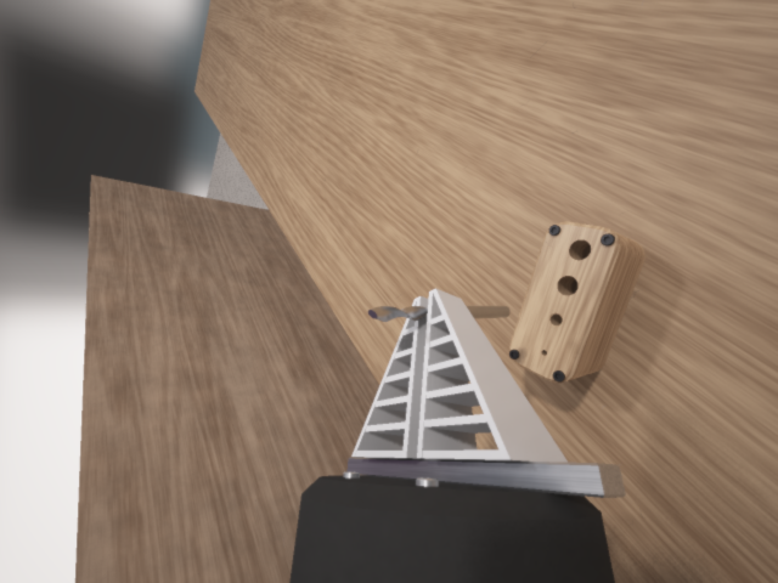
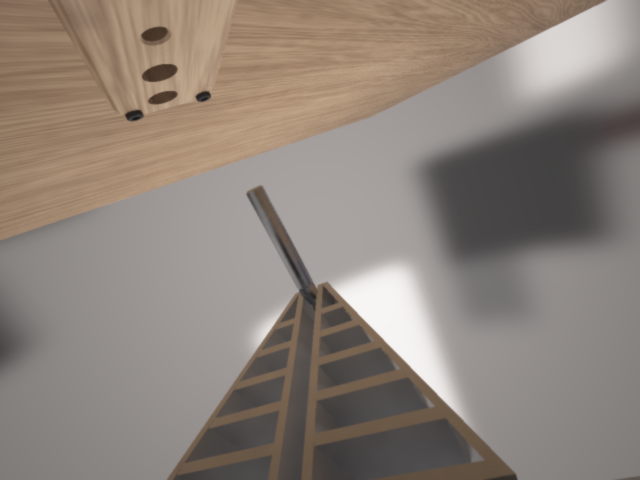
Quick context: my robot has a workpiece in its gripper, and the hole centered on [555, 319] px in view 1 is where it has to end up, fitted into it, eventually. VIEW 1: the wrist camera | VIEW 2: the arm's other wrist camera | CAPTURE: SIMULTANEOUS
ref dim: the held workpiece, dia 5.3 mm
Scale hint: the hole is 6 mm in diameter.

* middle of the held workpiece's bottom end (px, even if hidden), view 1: (505, 311)
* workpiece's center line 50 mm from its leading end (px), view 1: (424, 313)
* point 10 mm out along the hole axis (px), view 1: (546, 320)
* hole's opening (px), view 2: (156, 36)
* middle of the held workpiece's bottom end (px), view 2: (253, 188)
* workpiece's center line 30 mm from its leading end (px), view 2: (301, 277)
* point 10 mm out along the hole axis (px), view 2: (178, 81)
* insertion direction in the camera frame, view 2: [-0.38, -0.89, -0.25]
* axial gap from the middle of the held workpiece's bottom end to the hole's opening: 39.7 mm
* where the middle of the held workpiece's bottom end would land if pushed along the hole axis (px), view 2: (182, 37)
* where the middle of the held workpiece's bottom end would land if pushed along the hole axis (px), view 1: (545, 311)

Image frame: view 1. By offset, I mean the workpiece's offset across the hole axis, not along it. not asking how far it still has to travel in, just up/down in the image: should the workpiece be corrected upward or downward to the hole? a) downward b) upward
a

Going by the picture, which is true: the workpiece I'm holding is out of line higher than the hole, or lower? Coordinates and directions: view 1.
higher

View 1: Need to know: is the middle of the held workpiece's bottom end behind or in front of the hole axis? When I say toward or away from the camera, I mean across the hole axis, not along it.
behind

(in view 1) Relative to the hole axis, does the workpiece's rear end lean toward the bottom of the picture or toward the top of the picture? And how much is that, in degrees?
down, 1°

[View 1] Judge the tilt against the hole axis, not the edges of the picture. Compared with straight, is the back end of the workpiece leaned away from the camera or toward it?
Away from the camera

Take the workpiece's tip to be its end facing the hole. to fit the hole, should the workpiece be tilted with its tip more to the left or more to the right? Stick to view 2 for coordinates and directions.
right

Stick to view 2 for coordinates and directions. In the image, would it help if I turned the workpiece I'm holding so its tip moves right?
Yes
